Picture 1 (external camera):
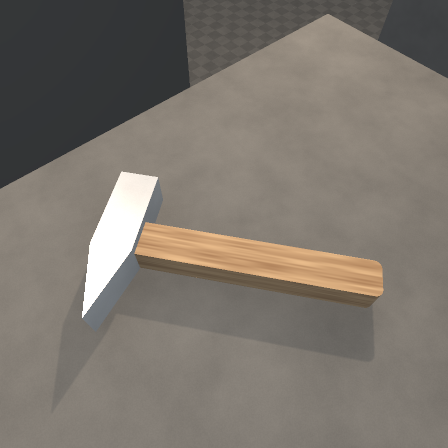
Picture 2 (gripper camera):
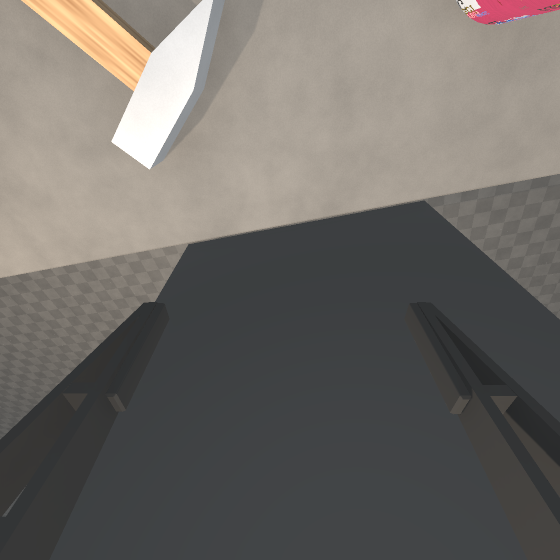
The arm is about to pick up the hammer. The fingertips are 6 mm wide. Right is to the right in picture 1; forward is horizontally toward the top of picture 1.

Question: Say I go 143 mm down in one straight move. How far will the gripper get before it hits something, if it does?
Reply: All the way
